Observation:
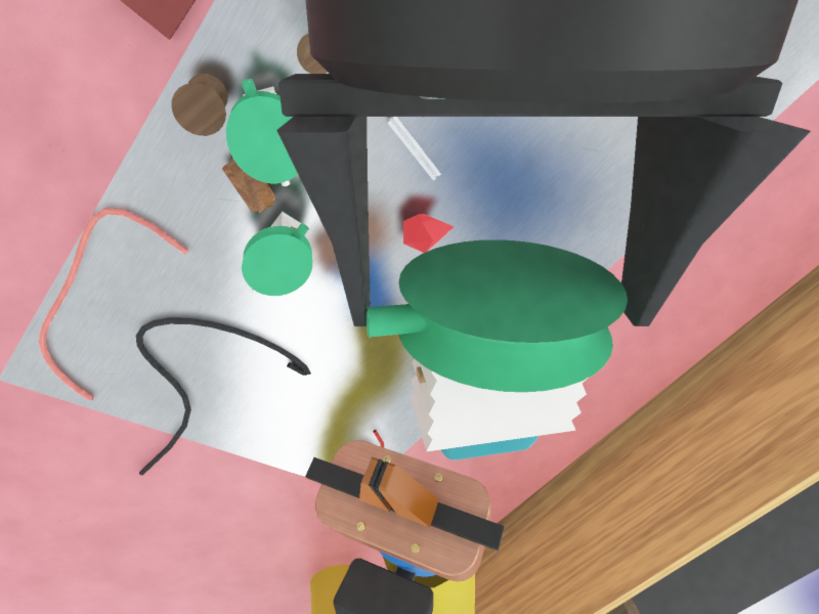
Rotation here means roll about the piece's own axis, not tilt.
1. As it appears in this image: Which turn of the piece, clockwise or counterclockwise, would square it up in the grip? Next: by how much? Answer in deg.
12° clockwise
